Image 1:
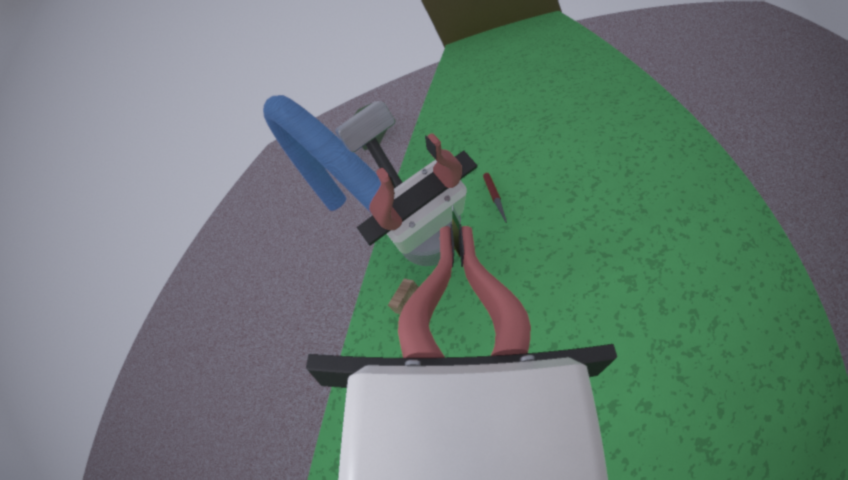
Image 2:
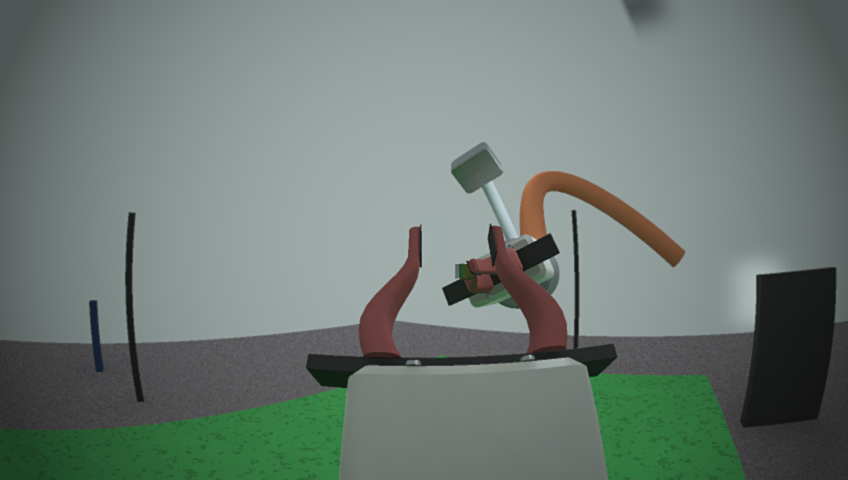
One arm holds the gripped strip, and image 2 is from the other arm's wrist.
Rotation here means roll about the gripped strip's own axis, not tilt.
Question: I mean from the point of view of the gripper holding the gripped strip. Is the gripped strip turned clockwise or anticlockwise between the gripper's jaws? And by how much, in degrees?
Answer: anticlockwise, 24°
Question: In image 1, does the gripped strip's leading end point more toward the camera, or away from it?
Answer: away
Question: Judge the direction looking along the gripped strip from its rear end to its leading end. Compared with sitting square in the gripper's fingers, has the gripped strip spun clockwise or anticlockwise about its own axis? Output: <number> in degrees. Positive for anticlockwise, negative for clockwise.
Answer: 24
